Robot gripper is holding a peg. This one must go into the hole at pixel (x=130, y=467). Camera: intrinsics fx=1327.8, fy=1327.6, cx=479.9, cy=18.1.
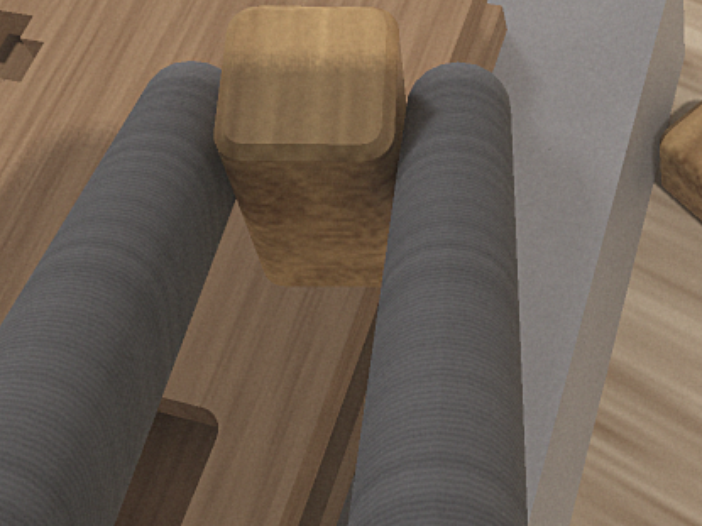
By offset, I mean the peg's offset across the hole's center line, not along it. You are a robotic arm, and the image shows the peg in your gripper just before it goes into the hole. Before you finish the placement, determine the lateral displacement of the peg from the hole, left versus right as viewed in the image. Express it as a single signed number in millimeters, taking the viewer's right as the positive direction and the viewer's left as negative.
+22 mm
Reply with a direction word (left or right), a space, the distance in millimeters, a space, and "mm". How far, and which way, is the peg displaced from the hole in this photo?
right 22 mm
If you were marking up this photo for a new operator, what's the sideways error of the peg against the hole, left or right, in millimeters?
Right, 22 mm
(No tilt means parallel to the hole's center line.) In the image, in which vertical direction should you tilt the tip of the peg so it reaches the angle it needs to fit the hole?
Down
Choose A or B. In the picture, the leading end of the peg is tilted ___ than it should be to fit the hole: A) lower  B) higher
B
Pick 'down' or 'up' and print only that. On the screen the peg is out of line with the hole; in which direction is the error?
up
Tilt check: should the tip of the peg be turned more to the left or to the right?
right
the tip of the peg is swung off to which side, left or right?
left
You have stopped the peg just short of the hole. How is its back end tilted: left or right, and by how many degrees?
Right, 8°
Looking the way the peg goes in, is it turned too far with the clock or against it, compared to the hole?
Against it
